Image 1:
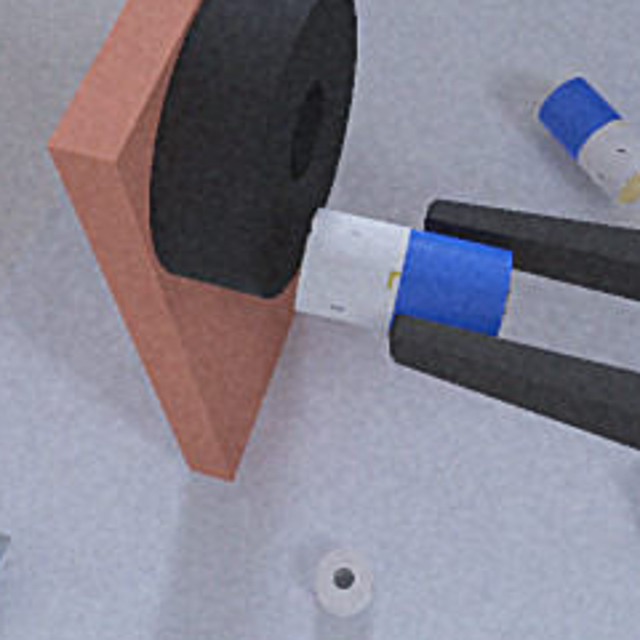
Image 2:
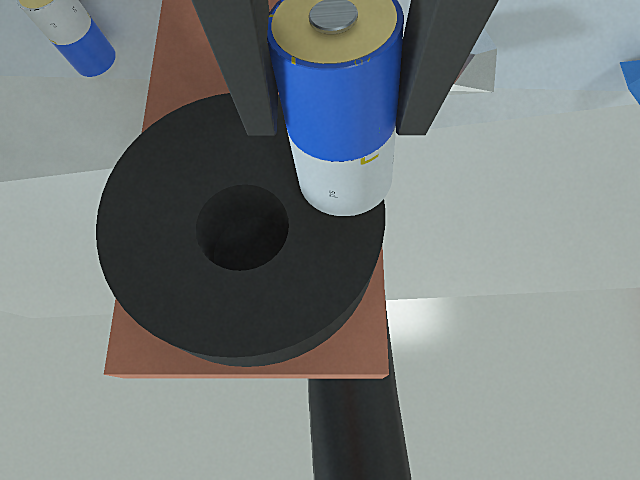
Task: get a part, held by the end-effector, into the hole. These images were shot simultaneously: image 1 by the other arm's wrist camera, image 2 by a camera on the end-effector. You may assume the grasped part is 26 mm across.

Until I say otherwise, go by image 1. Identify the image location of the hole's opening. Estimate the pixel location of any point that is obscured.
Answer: (307, 131)

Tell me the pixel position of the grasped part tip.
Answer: (306, 258)

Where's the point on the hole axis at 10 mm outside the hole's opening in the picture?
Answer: (344, 140)

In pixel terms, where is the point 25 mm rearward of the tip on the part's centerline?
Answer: (403, 280)

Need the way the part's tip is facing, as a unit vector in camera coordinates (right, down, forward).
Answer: [-0.98, -0.22, 0.02]

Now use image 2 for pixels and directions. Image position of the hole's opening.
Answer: (242, 226)

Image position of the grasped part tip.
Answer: (345, 177)

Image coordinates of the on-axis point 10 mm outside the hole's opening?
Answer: (236, 212)

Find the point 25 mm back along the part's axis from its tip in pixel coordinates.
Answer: (340, 114)

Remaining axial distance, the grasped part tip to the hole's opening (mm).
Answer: 9 mm

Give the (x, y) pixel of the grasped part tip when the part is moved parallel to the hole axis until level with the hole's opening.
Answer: (343, 191)

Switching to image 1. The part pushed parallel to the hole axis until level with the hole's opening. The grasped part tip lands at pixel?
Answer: (273, 249)

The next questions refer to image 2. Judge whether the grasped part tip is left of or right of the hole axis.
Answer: right

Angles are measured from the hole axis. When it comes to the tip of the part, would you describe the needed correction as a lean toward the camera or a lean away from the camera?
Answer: Away

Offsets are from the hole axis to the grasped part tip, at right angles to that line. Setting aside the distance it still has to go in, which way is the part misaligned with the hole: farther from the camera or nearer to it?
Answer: Farther

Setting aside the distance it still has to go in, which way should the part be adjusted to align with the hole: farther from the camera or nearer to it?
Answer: Nearer

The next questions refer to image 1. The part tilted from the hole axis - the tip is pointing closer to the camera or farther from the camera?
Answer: closer

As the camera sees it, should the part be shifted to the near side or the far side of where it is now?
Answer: the far side

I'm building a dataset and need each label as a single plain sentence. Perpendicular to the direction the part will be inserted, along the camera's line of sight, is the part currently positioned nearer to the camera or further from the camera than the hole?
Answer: It is positioned nearer to the camera.
